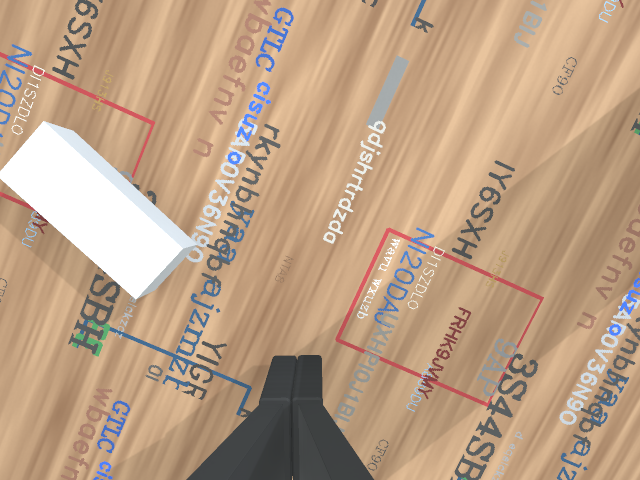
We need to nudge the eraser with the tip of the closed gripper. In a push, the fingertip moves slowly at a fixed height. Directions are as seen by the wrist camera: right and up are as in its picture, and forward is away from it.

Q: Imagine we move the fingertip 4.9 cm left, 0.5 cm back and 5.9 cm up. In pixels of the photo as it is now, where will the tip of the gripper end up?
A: (156, 229)

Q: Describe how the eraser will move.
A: It slides, and turns counterclockwise by about 20° (seen from above).
